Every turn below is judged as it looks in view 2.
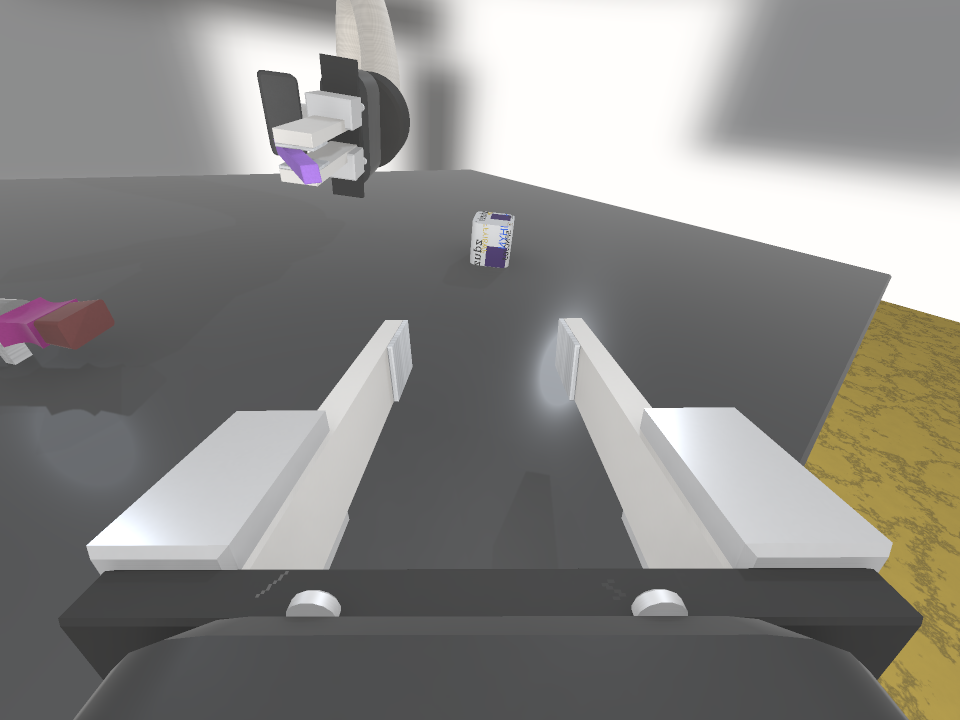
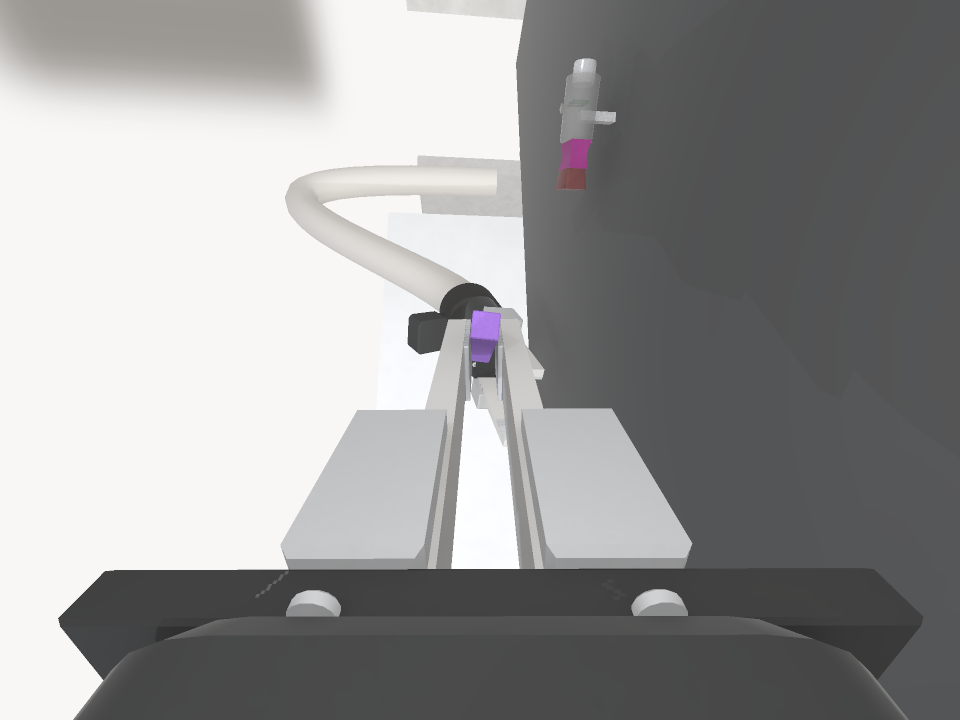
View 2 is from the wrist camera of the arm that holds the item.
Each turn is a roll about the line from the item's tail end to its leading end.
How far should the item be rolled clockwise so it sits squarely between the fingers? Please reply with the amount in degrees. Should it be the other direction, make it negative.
-7
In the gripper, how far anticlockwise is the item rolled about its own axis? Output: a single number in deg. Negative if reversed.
-7
